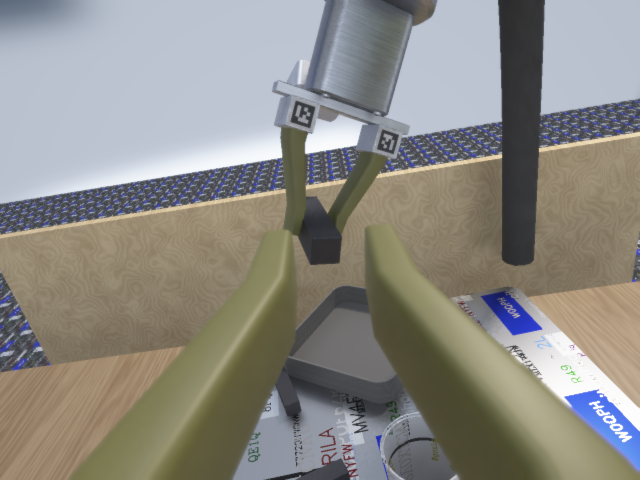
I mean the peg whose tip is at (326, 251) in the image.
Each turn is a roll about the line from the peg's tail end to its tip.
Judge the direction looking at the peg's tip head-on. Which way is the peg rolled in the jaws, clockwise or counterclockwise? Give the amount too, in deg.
Counterclockwise, 16 degrees
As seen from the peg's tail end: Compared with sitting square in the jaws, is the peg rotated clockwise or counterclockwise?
Clockwise
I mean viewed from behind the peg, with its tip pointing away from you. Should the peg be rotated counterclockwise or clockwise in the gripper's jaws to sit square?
Counterclockwise
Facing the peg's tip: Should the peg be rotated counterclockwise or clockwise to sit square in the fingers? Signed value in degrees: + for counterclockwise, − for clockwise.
-16
